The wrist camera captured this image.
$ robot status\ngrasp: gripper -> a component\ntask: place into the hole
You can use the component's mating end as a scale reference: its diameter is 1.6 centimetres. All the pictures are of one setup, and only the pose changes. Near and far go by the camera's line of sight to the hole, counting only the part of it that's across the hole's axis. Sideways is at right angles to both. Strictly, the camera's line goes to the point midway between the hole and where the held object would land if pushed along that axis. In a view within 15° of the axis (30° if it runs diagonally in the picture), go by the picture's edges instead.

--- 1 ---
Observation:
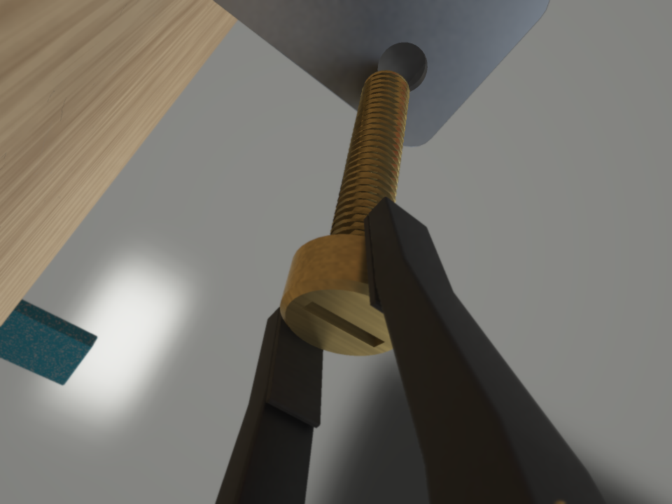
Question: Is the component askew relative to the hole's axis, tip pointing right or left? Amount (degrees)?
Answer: right, 15 degrees
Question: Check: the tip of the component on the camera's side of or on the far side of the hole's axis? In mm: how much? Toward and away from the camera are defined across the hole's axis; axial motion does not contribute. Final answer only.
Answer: far side, 3.9 mm
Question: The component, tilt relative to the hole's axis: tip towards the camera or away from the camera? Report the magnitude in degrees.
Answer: towards, 13 degrees
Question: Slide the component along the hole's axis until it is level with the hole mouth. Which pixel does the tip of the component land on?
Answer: (385, 87)

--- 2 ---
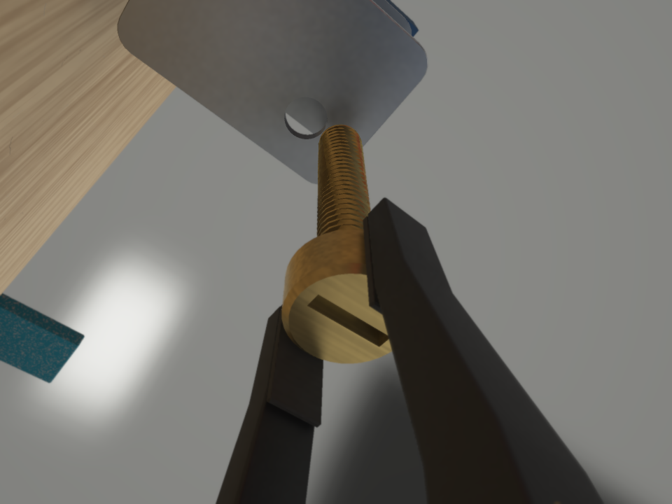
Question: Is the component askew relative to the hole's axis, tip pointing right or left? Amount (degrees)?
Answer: left, 2 degrees
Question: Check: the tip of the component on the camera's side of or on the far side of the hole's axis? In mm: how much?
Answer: far side, 2.7 mm
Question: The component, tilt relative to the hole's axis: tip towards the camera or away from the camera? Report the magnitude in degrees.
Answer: towards, 3 degrees
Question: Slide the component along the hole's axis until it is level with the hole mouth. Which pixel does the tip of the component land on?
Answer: (340, 129)

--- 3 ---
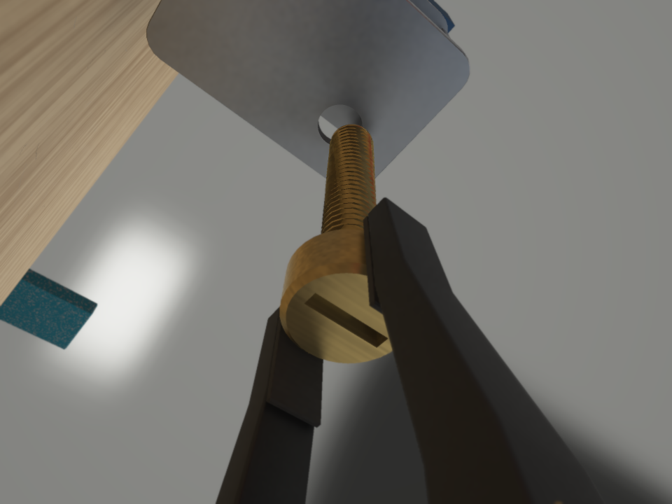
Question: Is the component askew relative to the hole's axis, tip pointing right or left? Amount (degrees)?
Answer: 0 degrees
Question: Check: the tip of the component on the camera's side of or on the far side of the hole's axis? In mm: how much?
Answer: far side, 3.4 mm
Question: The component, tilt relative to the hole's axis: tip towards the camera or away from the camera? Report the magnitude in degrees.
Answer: 0 degrees
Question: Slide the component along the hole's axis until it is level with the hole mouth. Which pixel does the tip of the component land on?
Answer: (351, 135)

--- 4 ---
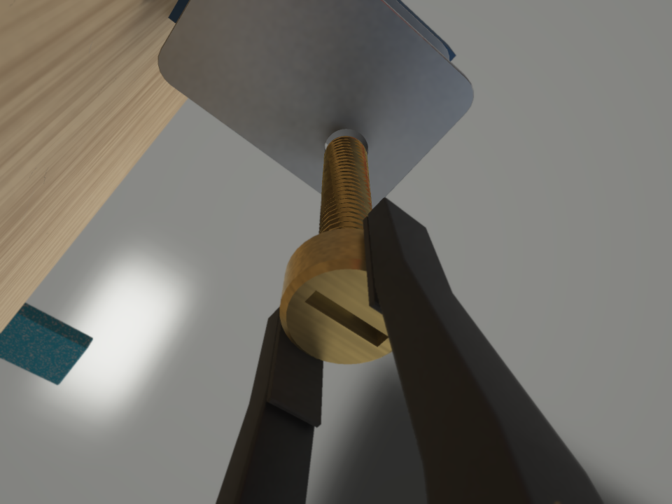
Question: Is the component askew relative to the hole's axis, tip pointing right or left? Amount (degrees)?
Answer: left, 1 degree
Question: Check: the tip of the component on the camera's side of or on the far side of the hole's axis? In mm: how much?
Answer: camera's side, 0.1 mm
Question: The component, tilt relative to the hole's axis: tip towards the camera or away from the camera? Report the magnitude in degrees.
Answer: 0 degrees
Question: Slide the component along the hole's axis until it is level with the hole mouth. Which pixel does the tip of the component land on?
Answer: (345, 150)

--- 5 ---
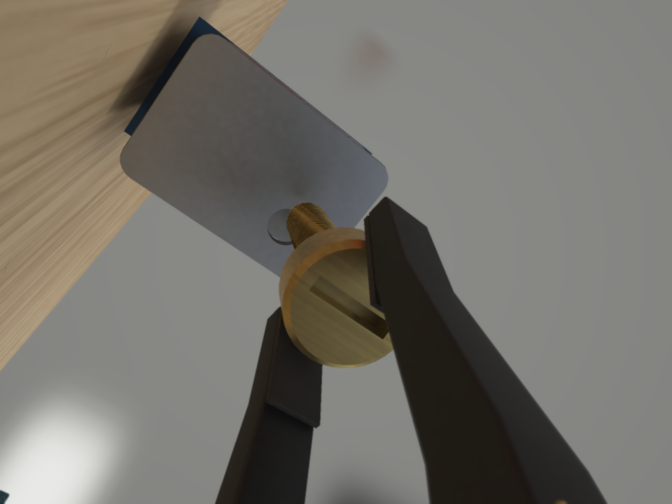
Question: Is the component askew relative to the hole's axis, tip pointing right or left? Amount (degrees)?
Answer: left, 3 degrees
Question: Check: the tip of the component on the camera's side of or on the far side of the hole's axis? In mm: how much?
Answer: camera's side, 8.5 mm
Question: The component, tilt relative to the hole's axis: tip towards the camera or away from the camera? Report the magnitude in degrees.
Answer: away, 4 degrees
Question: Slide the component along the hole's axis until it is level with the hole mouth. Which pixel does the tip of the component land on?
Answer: (302, 205)

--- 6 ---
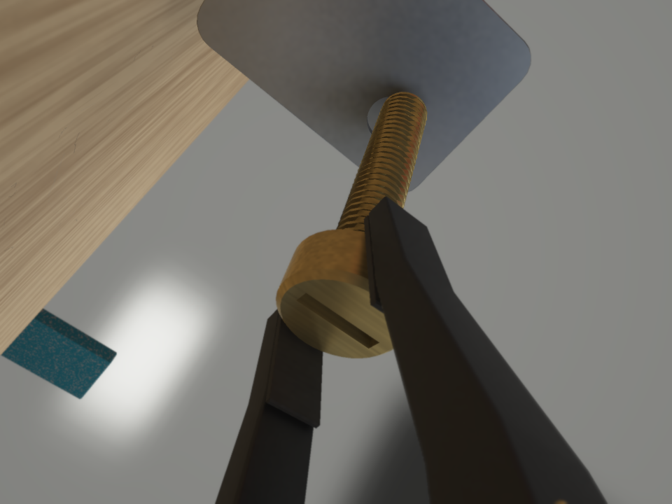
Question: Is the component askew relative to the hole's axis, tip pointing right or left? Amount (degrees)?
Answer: right, 12 degrees
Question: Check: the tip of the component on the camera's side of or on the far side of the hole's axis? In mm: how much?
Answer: camera's side, 3.2 mm
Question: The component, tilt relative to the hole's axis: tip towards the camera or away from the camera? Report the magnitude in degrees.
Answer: towards, 14 degrees
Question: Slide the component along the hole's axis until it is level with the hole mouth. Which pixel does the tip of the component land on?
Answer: (404, 109)

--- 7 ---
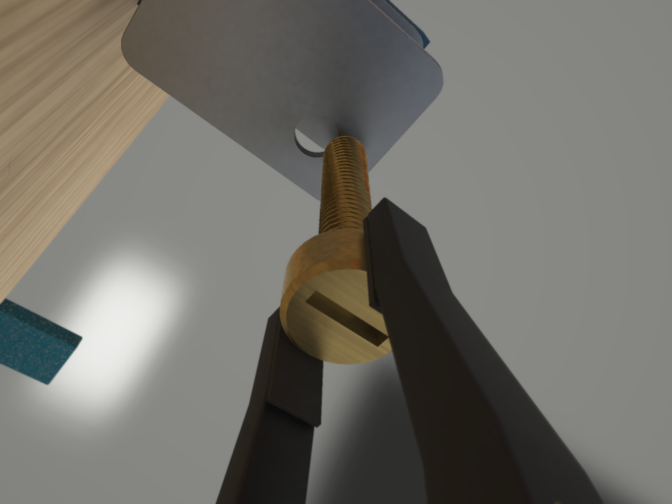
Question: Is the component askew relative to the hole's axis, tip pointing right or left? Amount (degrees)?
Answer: 0 degrees
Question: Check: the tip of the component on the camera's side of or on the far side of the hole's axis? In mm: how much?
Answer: far side, 4.7 mm
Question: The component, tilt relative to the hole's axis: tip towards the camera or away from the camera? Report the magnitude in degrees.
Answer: 0 degrees
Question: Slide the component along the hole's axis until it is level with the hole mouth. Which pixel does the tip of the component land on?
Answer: (344, 150)

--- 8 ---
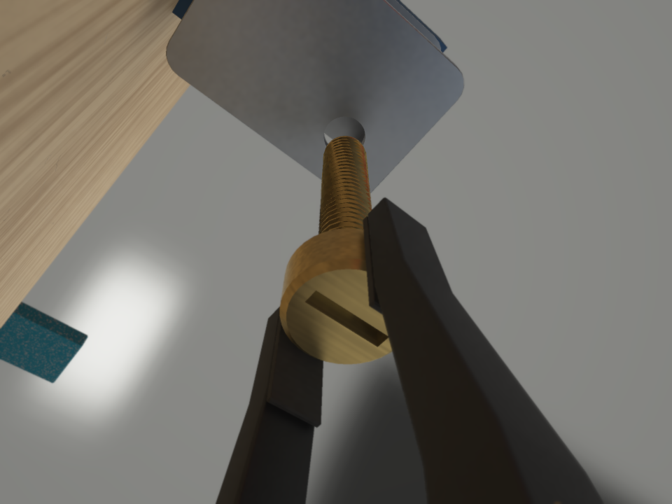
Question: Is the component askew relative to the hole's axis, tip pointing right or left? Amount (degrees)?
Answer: 0 degrees
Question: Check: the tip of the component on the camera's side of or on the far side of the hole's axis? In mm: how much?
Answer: 0.0 mm
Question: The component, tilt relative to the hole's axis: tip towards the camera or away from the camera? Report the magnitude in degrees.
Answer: 0 degrees
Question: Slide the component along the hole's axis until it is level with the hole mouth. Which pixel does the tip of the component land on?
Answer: (344, 136)
